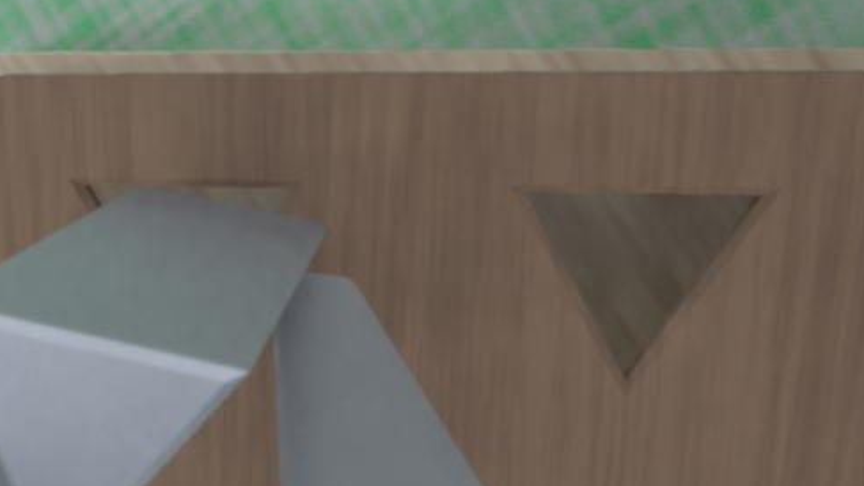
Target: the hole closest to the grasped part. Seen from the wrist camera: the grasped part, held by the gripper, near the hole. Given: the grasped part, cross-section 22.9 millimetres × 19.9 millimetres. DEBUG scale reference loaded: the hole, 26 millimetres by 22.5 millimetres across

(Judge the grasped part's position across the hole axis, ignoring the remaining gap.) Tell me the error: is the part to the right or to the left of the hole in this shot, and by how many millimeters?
To the right, 6.0 millimeters
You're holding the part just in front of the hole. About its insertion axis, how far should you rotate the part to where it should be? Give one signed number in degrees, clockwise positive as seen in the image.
-10°
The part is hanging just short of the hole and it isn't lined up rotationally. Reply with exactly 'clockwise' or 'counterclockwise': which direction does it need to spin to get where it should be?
counterclockwise
